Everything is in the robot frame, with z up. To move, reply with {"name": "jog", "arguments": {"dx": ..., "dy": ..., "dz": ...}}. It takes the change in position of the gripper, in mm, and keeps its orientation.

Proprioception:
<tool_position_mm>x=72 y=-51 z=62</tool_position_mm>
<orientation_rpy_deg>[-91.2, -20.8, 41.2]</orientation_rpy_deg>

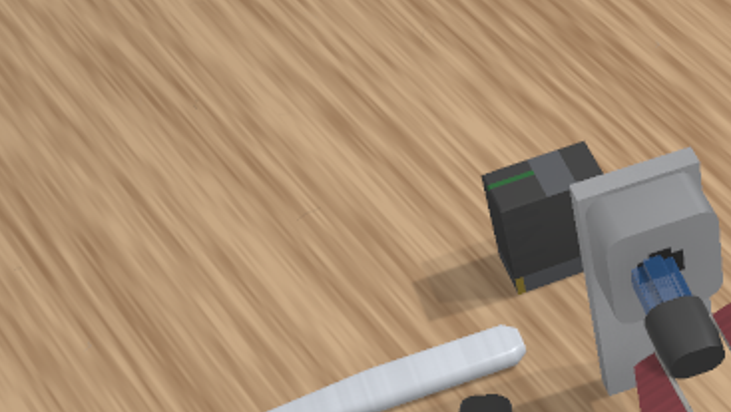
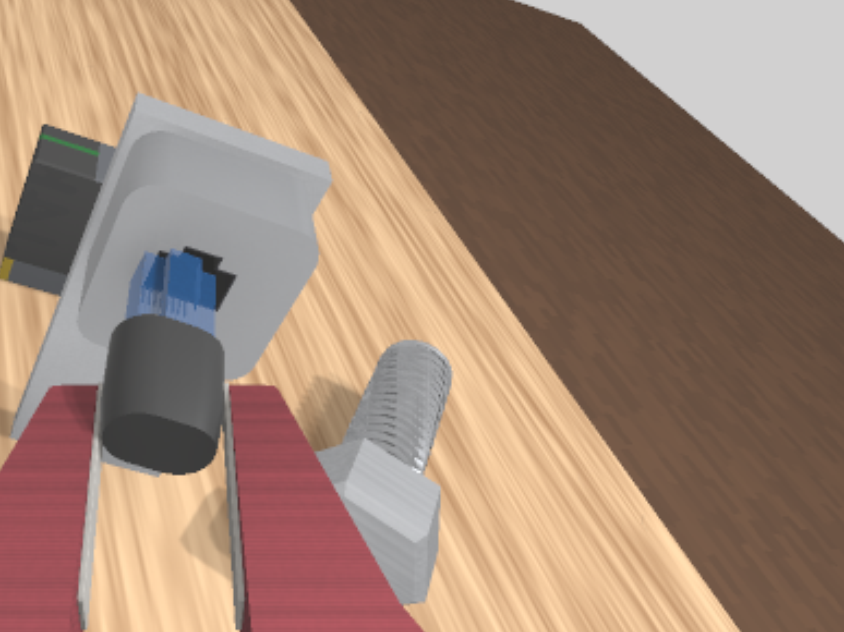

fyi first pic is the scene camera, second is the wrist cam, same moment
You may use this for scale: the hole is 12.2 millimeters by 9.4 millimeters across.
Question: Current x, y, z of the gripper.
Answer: x=72 y=-51 z=62
